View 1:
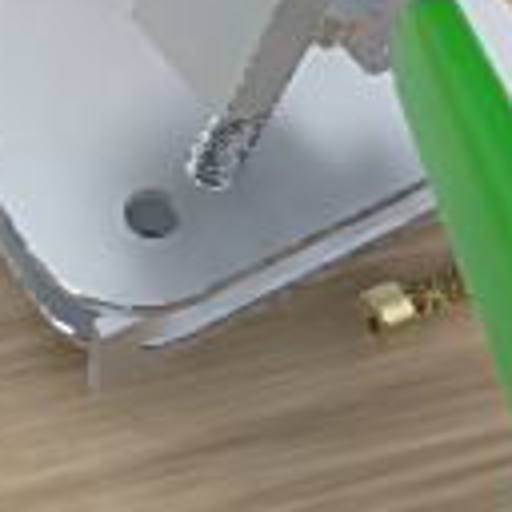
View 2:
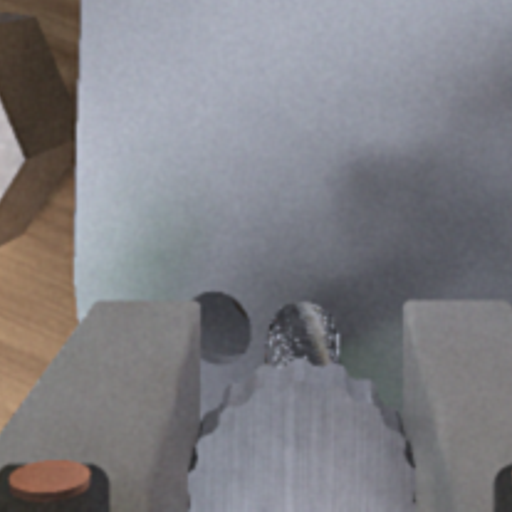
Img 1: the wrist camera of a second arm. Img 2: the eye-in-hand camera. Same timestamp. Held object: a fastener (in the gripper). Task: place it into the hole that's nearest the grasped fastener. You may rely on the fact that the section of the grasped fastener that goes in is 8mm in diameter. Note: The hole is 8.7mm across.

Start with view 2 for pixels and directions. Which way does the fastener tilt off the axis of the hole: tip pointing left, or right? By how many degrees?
left, 20°
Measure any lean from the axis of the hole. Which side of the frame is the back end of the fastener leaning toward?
Right
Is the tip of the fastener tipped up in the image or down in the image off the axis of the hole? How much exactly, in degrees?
down, 2°
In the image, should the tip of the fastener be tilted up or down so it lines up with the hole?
up
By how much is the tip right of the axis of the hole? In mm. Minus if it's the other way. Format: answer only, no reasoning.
11.0
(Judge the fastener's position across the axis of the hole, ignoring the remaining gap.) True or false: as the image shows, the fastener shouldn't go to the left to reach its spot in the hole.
False
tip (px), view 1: (209, 171)
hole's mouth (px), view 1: (152, 213)
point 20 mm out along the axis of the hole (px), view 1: (162, 147)
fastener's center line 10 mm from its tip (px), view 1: (233, 128)
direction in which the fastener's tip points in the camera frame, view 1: [-0.27, 0.71, 0.65]
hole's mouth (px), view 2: (216, 328)
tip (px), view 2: (302, 334)
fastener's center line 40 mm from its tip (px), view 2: (302, 482)
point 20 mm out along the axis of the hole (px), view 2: (140, 391)
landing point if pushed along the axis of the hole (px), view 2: (306, 330)
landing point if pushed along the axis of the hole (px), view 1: (208, 175)
